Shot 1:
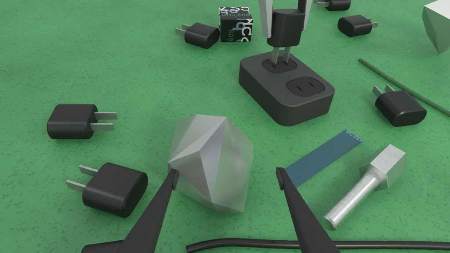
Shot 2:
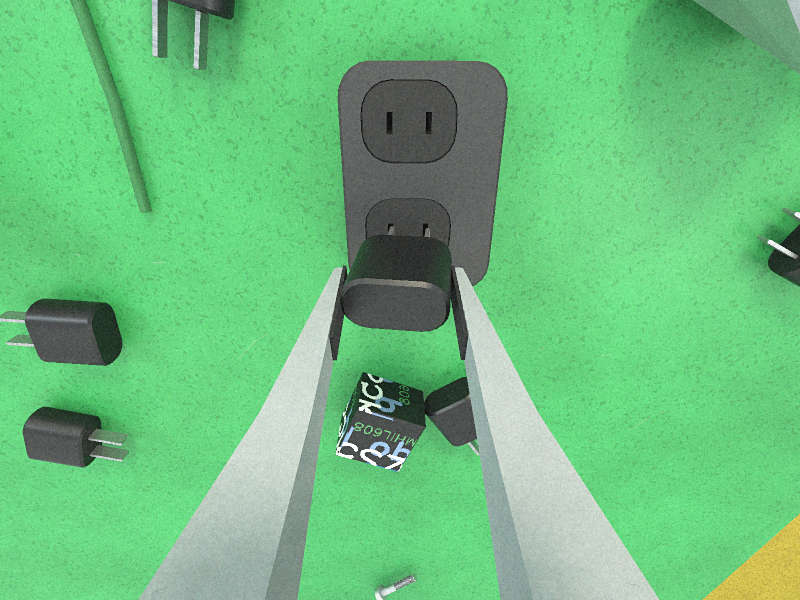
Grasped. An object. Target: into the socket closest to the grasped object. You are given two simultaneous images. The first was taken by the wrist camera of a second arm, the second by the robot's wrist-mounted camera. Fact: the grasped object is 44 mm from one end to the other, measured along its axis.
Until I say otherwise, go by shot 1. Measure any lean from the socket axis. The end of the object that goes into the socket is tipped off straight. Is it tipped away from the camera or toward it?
toward
